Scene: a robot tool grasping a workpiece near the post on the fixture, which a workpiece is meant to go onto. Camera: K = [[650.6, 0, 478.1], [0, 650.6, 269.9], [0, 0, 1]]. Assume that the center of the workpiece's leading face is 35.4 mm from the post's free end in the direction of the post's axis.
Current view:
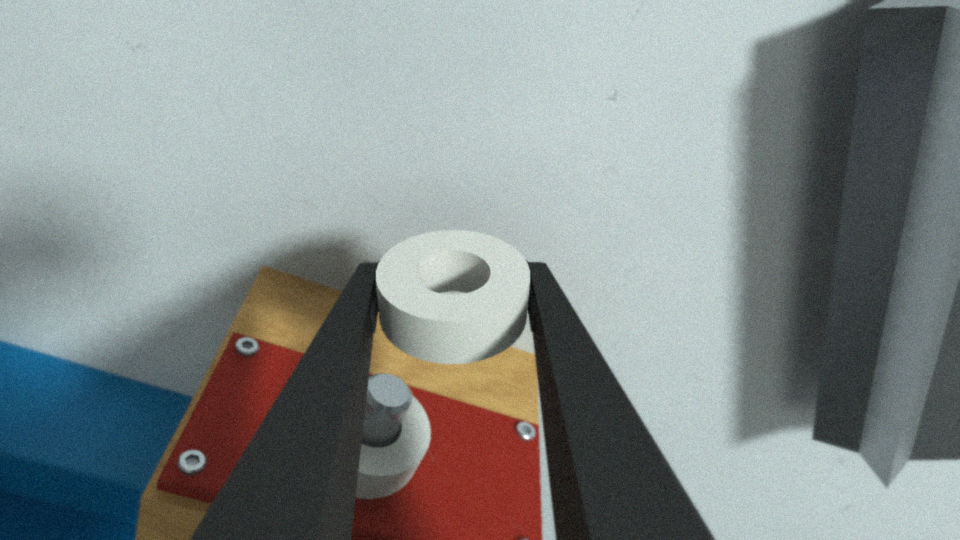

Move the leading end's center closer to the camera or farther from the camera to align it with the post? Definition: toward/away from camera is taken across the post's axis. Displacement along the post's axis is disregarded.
Farther
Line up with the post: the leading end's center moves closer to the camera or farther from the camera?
Farther
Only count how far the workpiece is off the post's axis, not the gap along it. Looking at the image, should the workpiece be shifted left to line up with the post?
Yes
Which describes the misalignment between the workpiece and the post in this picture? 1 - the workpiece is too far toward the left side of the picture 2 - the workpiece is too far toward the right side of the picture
2
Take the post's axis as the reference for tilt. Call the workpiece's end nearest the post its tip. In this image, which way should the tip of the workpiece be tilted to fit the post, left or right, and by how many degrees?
Left, 20 degrees
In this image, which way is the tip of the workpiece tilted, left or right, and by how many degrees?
Right, 20 degrees
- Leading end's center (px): (453, 313)
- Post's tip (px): (389, 389)
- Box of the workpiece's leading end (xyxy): [379, 270, 526, 364]
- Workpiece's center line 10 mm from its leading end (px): (453, 275)
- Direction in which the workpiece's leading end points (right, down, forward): [-0.02, 0.81, 0.59]
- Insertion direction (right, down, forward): [-0.37, 0.73, 0.58]
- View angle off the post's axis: 42°
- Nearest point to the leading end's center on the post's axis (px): (436, 289)
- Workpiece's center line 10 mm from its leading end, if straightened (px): (470, 279)
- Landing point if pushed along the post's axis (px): (403, 412)
